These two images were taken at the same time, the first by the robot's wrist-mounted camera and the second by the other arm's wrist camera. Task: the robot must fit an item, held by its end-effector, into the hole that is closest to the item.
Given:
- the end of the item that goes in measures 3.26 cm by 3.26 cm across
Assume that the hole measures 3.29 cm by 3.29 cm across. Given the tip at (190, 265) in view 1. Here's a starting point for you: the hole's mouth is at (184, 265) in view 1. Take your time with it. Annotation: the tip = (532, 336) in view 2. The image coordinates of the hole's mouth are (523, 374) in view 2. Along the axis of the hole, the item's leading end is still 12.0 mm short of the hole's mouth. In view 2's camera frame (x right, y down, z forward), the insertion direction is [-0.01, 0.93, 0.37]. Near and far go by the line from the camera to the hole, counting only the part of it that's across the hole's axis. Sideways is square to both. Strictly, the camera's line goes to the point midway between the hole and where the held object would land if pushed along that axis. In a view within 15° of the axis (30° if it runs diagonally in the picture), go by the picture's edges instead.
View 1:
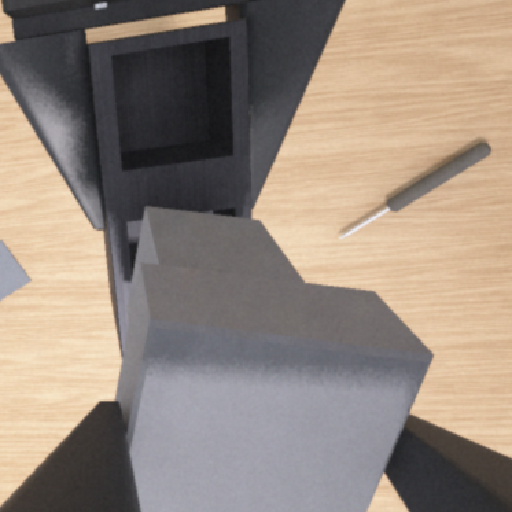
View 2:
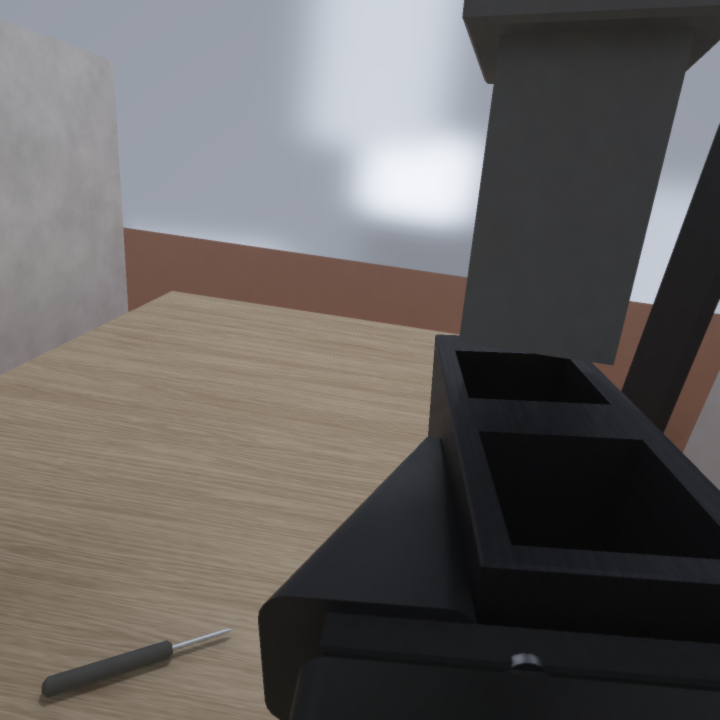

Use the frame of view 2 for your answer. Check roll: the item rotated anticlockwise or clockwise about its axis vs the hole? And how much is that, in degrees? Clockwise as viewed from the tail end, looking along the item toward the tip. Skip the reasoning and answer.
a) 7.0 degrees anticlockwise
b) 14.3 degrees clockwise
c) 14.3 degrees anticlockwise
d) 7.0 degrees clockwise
b
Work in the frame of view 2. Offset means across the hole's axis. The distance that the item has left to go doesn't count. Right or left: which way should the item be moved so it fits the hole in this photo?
left
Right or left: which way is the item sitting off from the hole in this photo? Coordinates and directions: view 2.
right
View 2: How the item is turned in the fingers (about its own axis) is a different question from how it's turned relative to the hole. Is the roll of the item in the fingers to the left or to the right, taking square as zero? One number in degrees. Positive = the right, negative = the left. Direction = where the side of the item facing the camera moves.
-6.3
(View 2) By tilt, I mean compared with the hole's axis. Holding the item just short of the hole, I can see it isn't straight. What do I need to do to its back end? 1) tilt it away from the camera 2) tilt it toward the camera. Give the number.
2
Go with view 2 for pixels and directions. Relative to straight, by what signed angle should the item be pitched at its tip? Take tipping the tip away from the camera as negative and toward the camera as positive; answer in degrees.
-4.1°
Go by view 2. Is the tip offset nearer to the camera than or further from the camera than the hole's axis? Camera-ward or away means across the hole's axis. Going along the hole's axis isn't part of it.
Nearer
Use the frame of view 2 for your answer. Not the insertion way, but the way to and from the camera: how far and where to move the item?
3.8 mm farther from the camera
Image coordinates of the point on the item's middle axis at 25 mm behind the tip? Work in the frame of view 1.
(203, 301)
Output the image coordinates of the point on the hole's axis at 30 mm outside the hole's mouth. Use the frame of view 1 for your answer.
(202, 299)
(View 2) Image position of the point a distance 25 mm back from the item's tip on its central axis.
(551, 233)
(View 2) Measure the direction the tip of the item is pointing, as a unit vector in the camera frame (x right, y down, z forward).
[-0.07, 0.95, 0.31]
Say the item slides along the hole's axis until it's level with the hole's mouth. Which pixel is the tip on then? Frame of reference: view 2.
(525, 379)
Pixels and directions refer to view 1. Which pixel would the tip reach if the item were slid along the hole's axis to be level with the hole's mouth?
(183, 253)
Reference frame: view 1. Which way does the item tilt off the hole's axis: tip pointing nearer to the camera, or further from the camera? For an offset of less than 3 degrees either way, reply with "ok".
ok
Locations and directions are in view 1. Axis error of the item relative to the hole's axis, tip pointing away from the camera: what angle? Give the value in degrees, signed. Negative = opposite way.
-2.1
